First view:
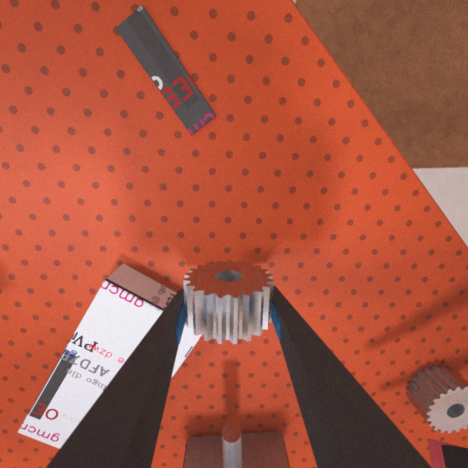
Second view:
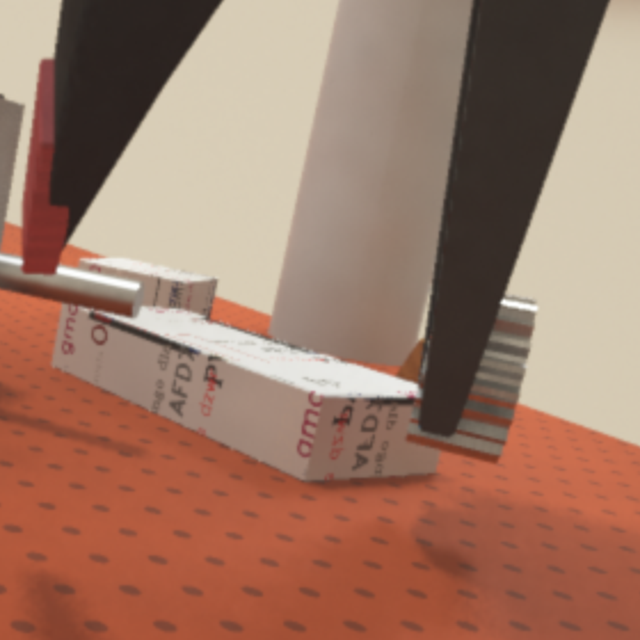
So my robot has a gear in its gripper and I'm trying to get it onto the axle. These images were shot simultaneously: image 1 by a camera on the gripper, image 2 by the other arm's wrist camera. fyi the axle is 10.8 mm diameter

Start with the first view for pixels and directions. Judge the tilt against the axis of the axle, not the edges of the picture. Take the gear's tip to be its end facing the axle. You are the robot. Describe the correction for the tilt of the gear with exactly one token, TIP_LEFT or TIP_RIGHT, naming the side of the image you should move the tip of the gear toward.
TIP_RIGHT
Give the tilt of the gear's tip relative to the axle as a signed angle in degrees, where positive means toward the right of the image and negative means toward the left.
-2°
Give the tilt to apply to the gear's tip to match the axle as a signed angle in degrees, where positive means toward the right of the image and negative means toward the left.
+2°
